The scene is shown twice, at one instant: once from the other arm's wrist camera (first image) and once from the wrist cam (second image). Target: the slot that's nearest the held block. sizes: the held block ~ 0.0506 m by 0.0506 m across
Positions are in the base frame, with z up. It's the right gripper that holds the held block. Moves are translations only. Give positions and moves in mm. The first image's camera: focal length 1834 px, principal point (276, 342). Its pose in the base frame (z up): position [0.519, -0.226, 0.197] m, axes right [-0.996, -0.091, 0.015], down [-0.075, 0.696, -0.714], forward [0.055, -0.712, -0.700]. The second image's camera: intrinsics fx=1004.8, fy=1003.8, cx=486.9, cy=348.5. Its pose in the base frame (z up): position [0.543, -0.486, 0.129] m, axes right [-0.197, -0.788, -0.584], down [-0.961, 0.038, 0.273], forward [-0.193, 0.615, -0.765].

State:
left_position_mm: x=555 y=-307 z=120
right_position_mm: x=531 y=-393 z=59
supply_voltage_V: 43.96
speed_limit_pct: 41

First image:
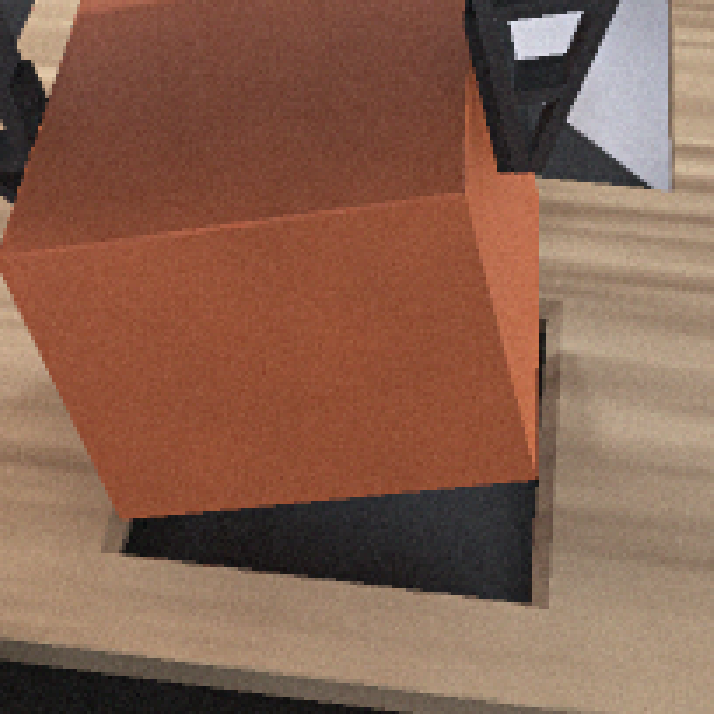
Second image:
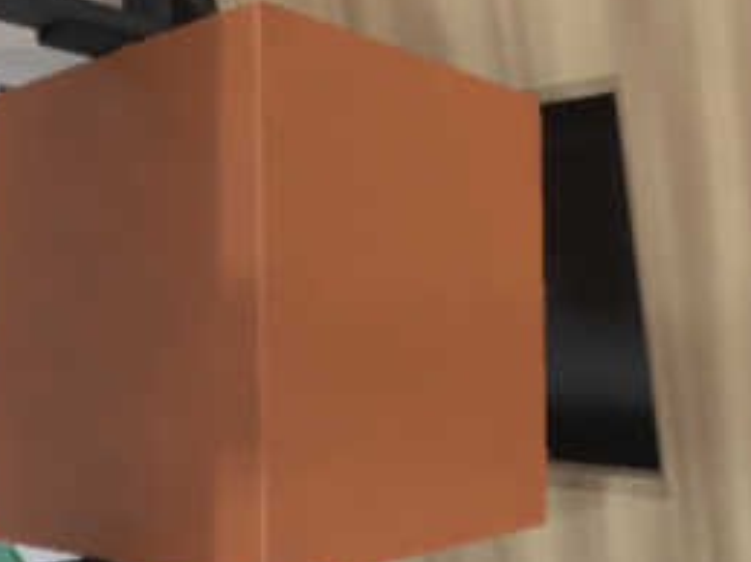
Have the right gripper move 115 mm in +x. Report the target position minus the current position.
x=115 y=0 z=0
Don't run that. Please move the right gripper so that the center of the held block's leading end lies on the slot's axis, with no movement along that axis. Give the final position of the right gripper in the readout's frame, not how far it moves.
x=530 y=-396 z=59
